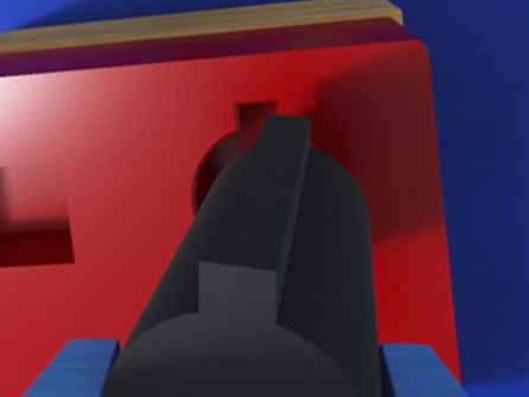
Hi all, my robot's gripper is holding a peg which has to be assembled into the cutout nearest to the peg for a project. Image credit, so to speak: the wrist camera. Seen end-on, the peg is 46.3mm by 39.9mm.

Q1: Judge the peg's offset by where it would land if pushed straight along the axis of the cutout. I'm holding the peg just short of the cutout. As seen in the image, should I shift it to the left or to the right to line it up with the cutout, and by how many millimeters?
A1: To the left, 5.3 mm

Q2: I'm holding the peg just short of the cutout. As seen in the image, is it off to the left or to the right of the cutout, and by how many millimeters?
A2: To the right, 5.3 mm

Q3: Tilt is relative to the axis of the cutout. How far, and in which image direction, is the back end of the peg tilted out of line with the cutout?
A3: 6° to the left

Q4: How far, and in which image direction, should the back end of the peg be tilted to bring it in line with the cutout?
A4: 6° to the right

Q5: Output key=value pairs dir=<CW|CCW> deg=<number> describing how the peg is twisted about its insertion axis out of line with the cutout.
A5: dir=CW deg=7

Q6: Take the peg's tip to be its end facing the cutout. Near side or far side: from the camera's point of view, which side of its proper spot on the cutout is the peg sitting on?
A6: Near side

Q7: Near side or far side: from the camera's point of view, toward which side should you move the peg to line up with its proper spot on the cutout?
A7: Far side

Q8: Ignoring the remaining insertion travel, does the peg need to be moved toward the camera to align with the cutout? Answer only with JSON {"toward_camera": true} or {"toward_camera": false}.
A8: {"toward_camera": false}
